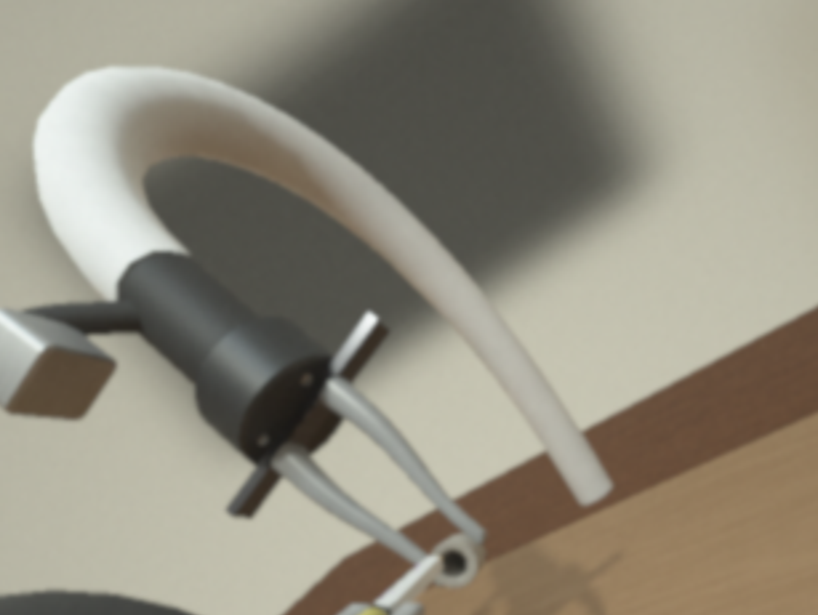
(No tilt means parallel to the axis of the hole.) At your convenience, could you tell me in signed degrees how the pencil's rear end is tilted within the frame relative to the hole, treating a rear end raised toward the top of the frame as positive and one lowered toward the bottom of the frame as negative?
-2.4°

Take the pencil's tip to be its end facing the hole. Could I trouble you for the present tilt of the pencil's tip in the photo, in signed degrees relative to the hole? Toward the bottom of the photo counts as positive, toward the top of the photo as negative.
-2.4°

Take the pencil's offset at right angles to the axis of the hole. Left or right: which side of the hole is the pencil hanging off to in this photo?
left

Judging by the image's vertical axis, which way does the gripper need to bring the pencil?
Down

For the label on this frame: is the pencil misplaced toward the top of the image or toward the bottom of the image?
Top

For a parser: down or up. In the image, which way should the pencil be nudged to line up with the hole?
down
